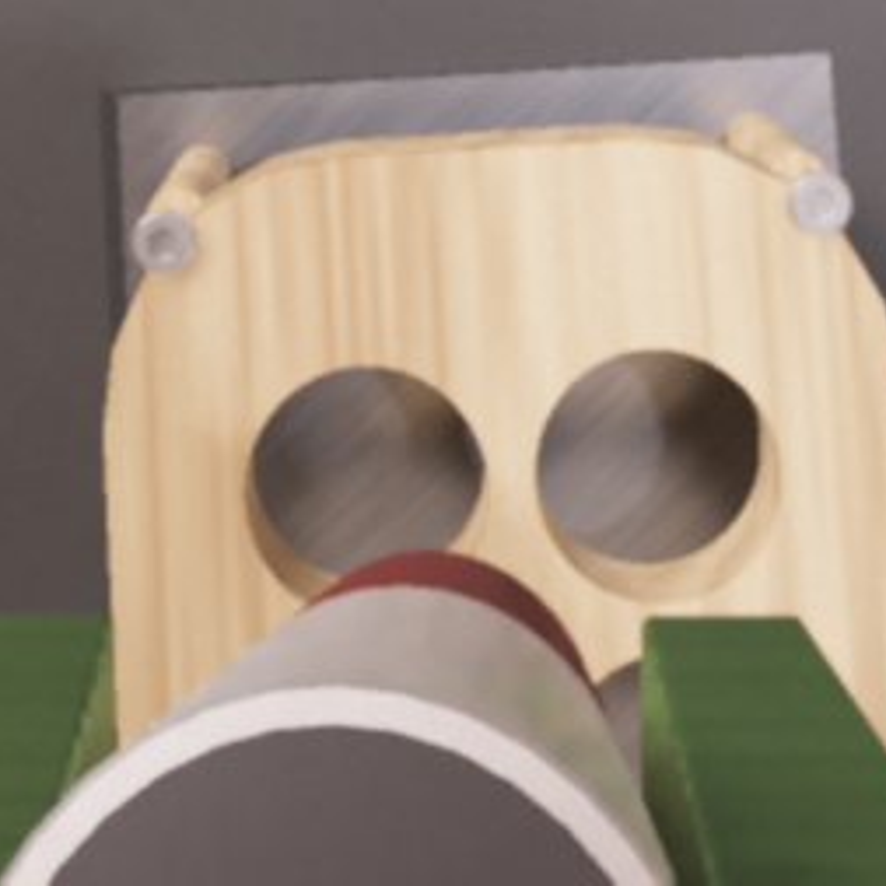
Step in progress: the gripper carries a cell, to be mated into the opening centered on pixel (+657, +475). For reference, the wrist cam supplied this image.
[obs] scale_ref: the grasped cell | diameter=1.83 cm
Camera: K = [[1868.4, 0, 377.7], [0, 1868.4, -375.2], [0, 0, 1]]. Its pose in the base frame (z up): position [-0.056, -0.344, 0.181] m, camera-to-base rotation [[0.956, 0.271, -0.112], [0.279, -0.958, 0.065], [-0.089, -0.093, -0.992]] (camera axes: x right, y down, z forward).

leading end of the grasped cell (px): [431, 740]
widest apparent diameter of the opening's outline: 257 px
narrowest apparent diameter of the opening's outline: 245 px
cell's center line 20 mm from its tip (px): [415, 805]
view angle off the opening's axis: 20.0 deg
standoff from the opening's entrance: 47 mm
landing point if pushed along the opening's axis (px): [423, 442]
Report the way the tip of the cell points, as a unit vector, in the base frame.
[0.07, -0.31, -0.95]
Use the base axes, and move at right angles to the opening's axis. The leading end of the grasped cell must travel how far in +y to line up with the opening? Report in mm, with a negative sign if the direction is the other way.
+3
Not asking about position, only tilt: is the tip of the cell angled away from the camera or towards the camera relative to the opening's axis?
away
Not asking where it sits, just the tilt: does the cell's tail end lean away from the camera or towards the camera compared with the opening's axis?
towards
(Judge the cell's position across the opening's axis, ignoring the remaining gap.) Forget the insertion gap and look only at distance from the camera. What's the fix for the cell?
Move it away from the camera.
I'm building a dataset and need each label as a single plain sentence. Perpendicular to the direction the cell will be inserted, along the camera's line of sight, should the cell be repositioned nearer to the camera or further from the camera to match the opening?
It should be repositioned further from the camera.
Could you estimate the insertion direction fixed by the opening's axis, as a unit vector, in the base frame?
[-0.07, -0.03, -1.00]
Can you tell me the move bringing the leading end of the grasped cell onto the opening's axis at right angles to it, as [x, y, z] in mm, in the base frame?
[18.2, 2.8, -1.4]
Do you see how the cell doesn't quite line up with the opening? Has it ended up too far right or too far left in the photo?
It's ended up too far left.
